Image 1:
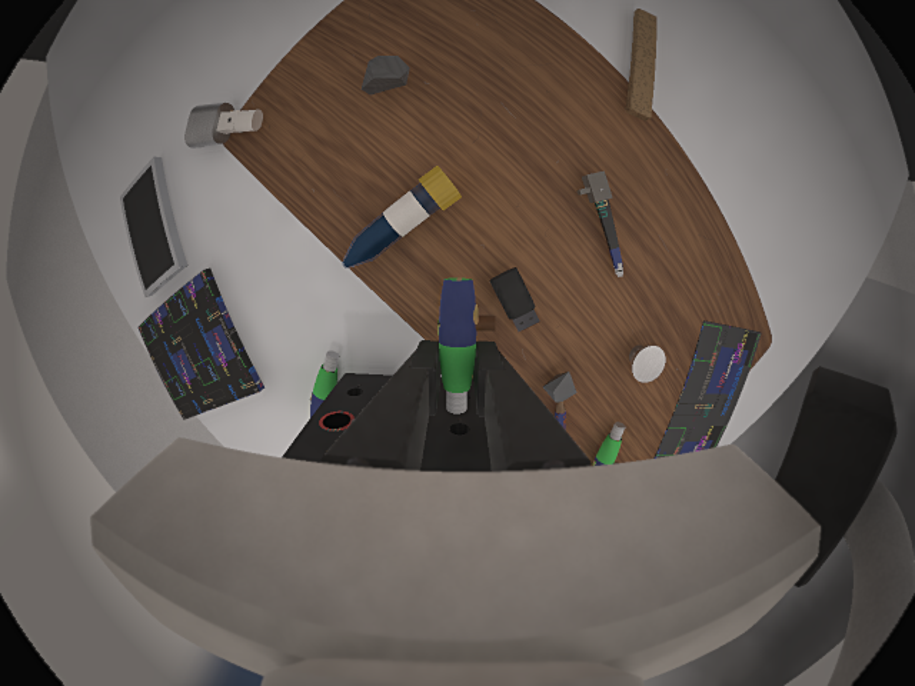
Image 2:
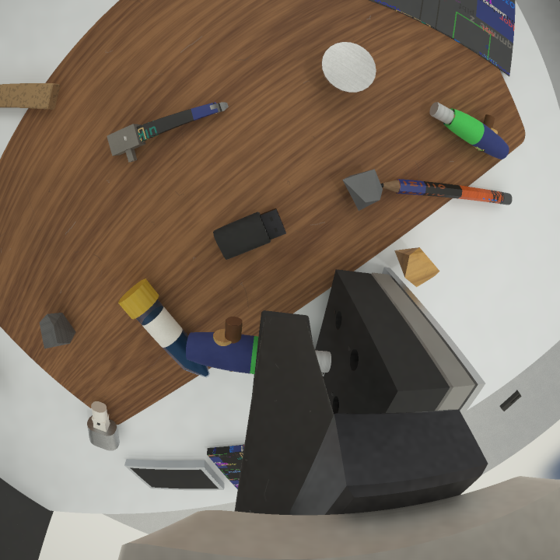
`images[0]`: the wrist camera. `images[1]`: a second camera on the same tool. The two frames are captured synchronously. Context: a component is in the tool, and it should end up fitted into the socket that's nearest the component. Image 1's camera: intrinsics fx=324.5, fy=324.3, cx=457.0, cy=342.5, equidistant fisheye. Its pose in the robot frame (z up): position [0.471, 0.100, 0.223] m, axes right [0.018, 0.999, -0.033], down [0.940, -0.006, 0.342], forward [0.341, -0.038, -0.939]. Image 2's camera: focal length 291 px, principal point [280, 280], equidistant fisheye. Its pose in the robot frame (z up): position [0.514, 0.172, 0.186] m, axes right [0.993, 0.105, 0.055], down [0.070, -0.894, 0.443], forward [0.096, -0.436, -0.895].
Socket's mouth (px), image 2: [354, 359]
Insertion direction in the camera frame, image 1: [-0.02, 0.94, 0.34]
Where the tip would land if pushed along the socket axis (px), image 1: [456, 429]
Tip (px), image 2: [328, 362]
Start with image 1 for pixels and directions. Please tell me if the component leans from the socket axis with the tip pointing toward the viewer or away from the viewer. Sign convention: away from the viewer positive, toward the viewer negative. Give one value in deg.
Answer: -3
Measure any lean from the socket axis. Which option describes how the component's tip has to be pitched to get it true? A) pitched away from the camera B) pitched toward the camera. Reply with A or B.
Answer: A
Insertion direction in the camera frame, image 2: [0.99, 0.10, 0.11]
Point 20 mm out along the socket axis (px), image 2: [307, 358]
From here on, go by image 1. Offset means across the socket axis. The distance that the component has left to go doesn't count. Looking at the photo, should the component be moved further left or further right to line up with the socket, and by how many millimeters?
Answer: Further right, 1 mm
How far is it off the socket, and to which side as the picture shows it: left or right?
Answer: 1 mm to the left
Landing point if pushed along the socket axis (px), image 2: [353, 362]
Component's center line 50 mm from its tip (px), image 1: [458, 296]
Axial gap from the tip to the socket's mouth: 0.011 m
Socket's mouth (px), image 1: [459, 428]
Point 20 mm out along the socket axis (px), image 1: [460, 391]
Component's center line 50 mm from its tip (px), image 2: [205, 348]
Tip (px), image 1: [456, 409]
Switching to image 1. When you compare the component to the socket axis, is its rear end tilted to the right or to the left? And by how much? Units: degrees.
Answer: 0 deg
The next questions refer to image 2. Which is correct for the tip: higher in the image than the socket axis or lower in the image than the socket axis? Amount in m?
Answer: Lower, 0.001 m
